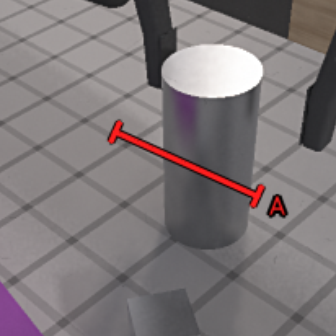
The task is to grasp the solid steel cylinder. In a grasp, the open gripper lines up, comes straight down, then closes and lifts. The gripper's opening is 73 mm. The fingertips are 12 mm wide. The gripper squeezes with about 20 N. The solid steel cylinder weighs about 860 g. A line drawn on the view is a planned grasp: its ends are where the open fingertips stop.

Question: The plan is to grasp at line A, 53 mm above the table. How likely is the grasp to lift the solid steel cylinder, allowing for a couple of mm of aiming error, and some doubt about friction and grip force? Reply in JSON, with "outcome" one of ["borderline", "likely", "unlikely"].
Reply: {"outcome": "unlikely"}
